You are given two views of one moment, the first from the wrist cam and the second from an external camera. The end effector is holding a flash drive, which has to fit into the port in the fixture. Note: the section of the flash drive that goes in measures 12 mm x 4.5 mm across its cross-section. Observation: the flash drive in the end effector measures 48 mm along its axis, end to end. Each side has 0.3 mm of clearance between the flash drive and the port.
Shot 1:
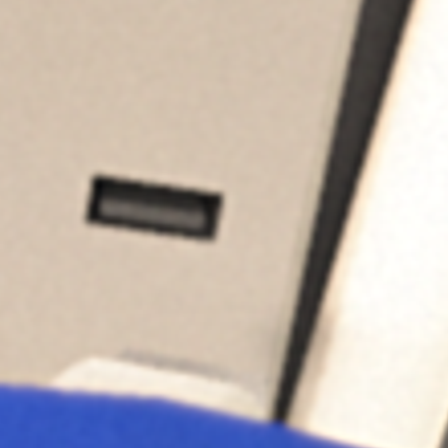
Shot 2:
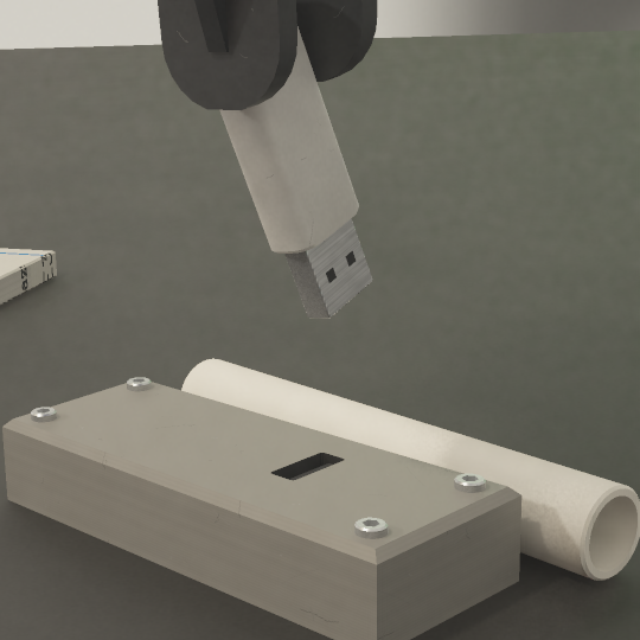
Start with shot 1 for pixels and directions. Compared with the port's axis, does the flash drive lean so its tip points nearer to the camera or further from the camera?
Further
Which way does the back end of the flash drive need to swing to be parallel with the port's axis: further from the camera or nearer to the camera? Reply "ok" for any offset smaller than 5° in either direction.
Further
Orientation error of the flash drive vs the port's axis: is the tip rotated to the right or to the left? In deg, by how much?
Right, 14°
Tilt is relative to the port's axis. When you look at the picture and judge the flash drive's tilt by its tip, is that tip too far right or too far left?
The tip is too far right.
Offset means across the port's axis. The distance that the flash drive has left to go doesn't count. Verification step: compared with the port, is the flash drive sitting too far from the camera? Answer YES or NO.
YES
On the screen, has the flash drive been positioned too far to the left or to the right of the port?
It has been positioned too far to the right.
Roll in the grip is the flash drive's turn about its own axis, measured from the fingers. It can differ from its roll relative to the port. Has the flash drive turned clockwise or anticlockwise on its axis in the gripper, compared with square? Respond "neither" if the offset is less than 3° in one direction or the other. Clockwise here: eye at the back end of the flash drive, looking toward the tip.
Clockwise
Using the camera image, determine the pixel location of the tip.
(193, 387)
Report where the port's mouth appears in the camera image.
(154, 208)
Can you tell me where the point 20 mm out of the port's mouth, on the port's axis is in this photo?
(165, 290)
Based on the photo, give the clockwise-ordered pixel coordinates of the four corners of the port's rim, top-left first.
(91, 172), (226, 192), (216, 244), (82, 224)
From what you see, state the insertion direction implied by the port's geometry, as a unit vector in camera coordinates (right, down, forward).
[-0.06, -0.32, 0.94]
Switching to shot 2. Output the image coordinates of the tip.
(341, 299)
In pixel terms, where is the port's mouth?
(307, 466)
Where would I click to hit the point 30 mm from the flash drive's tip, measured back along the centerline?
(277, 122)
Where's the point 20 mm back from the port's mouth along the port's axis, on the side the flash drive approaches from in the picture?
(306, 347)
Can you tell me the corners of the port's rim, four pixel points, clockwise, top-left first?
(269, 472), (321, 451), (346, 459), (293, 480)
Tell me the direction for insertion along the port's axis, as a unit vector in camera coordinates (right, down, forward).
[0.06, 0.96, 0.29]
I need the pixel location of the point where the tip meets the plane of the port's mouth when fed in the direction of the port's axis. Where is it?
(341, 468)
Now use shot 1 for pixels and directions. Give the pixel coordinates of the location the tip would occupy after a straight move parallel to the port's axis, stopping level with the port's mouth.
(173, 260)
